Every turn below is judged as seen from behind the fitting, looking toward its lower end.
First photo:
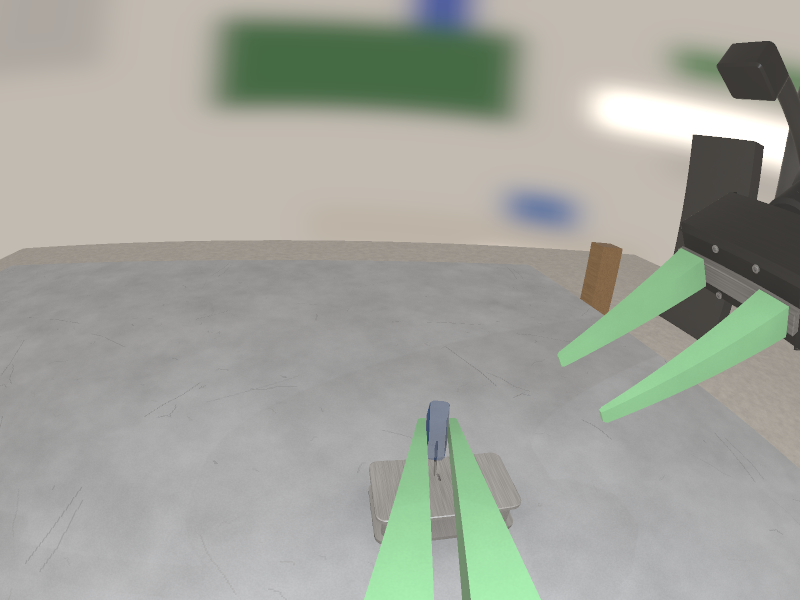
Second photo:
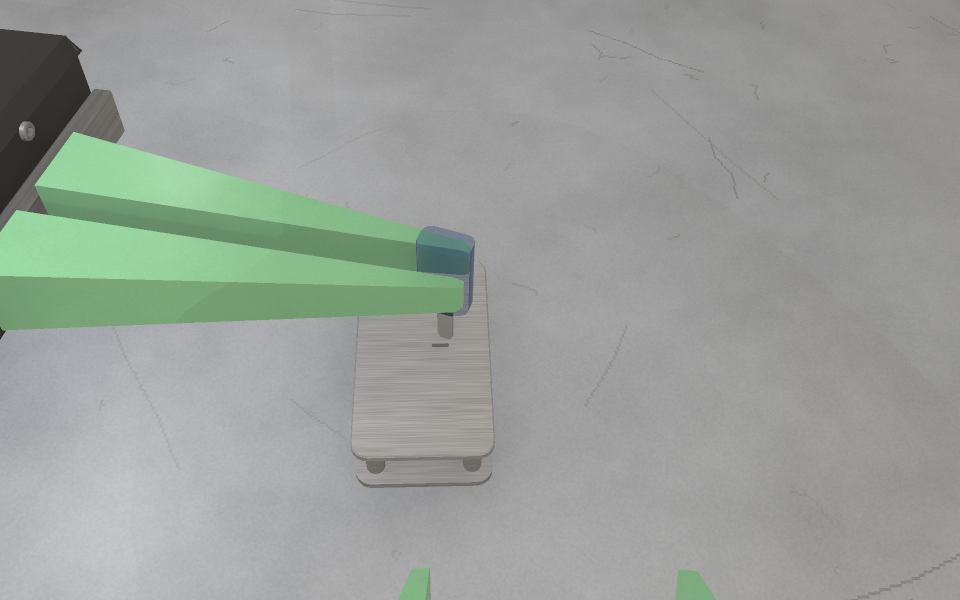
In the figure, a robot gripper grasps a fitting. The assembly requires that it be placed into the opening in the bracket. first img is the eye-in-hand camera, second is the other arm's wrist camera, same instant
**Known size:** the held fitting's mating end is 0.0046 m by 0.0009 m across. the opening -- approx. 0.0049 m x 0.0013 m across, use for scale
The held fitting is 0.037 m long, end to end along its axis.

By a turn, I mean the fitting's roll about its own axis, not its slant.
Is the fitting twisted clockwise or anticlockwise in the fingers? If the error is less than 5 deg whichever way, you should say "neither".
clockwise

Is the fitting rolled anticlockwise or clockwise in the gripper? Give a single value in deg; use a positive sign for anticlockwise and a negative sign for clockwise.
-11.0

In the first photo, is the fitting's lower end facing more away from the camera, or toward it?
away
